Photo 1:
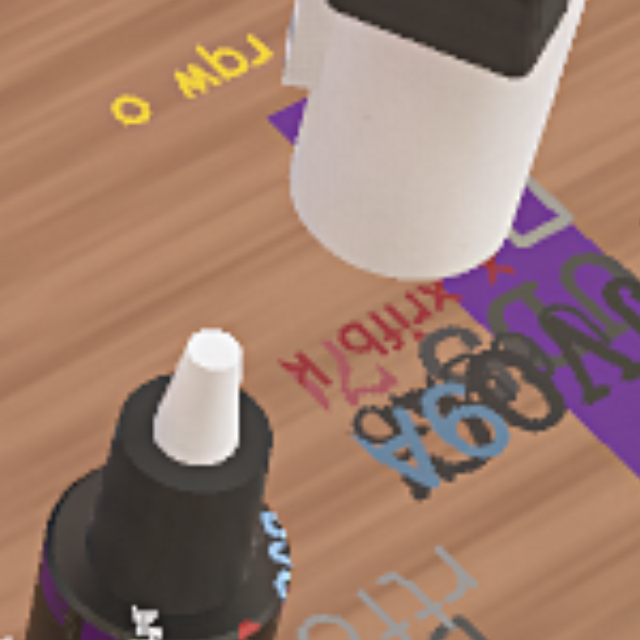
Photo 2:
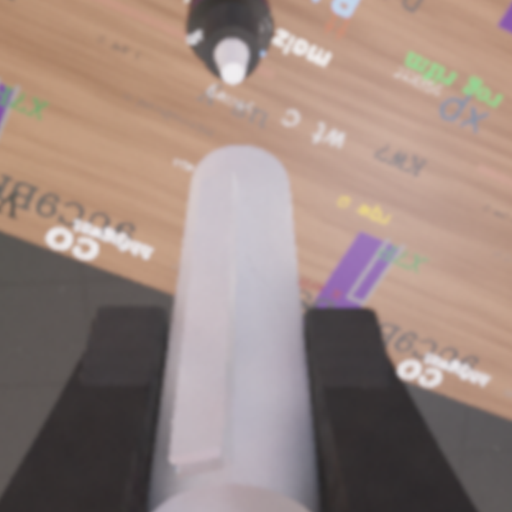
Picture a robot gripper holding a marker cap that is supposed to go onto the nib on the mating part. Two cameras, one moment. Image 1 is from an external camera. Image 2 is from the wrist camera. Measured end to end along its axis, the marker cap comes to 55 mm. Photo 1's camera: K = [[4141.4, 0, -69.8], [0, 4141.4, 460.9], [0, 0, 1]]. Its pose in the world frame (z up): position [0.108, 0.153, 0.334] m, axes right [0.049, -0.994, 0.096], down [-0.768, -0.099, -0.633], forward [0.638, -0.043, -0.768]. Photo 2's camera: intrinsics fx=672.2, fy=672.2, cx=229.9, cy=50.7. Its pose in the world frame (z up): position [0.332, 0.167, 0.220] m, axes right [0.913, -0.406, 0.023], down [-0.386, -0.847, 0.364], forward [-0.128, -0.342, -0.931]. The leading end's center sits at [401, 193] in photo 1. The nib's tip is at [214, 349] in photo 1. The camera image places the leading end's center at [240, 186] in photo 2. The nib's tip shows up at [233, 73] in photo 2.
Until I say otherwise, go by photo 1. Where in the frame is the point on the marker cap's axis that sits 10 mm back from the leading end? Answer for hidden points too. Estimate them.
[428, 100]
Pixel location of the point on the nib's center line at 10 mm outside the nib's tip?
[234, 260]
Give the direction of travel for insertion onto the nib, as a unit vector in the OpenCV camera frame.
[-0.10, 0.63, 0.77]
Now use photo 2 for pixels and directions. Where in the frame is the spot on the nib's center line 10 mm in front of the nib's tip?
[234, 95]
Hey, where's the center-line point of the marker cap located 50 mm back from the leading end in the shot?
[234, 484]
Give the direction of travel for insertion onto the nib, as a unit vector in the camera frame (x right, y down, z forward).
[-0.02, -0.36, 0.93]
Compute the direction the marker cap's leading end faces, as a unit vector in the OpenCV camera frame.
[0.02, -0.39, 0.92]
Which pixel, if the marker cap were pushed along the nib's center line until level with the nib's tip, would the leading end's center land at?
[235, 122]
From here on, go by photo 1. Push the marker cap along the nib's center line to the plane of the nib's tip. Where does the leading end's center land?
[345, 401]
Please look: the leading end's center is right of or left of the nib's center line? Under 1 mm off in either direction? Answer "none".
Right
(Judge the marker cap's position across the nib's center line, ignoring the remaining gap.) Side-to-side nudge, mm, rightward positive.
-10 mm
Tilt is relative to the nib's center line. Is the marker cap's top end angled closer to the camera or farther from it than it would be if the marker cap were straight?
It's angled closer to the camera.
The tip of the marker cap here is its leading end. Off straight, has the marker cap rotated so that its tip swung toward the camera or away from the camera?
Away from the camera
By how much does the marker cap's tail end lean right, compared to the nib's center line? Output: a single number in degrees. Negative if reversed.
1
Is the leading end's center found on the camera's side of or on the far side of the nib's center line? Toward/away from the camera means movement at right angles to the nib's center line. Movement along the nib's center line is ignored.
Camera's side
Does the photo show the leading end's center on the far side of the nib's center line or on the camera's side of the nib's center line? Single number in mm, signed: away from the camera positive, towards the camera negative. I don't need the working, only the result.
-2
